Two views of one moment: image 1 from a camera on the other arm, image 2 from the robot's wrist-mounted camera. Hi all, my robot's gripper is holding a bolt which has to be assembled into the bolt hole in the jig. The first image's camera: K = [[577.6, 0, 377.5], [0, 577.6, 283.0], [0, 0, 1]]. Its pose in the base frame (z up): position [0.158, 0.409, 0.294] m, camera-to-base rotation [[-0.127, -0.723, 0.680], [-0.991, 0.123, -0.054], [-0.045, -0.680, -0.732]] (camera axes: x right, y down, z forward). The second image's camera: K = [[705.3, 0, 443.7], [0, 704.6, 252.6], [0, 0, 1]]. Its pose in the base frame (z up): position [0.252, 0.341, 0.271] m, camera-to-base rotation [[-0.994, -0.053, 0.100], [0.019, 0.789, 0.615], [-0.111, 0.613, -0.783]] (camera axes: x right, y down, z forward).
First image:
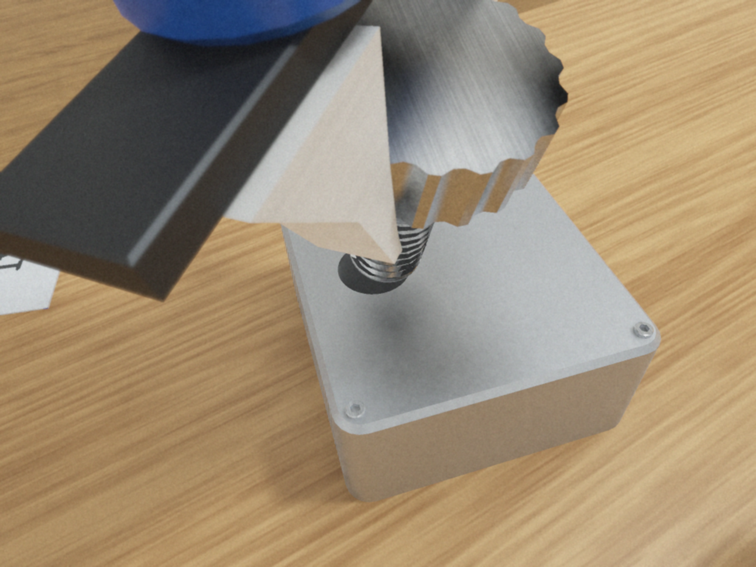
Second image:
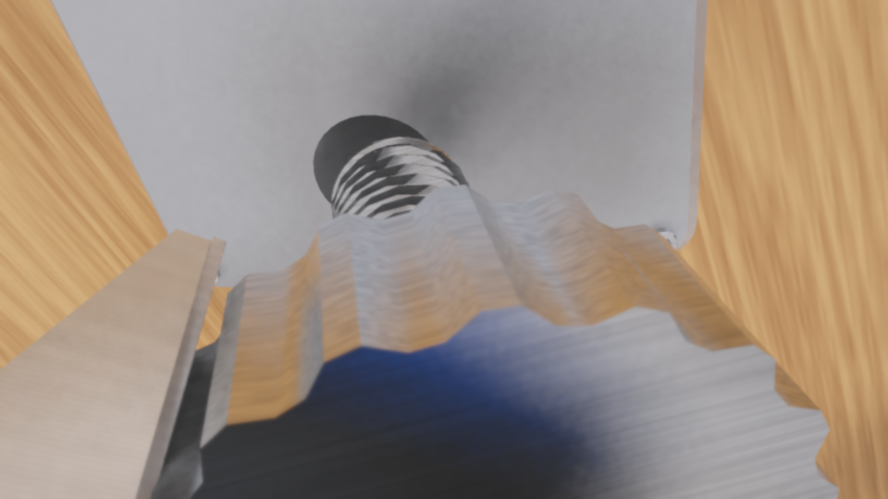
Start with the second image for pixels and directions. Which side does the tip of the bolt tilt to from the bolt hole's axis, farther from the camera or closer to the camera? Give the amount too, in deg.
Farther, 13°

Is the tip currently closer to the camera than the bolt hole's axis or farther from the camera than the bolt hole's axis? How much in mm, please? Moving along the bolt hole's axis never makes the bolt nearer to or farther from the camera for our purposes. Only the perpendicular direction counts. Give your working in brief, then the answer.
The second image: tip at [399, 198], bolt hole at [377, 174]
The first image: tip at [384, 251], bolt hole at [373, 267]
Let g be the gap along the axis, d the offset away from the second image's camera, and s the offset to the right in the second image
s ≈ 4.2 mm
In the second image it looks 2.3 mm out along the axis: 0.56 g + 0.83 d - 0.03 s = 2.3
In the first image it looks 3.2 mm across the axis (right is positive): -0.97 d - 0.25 s = 3.2
Solving: g = 10.8 mm, d = -4.4 mm
So: Closer, 4.4 mm

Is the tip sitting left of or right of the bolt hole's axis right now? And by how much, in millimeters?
Right, 4.2 mm

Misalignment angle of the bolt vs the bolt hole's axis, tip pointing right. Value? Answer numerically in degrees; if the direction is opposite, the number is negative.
-13
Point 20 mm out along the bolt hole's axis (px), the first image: [370, 213]
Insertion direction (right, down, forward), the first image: [0.04, 0.68, 0.73]
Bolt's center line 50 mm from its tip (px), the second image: [466, 456]
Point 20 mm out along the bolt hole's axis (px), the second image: [350, 250]
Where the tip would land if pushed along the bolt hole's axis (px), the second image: [410, 160]
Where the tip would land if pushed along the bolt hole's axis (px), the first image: [386, 279]
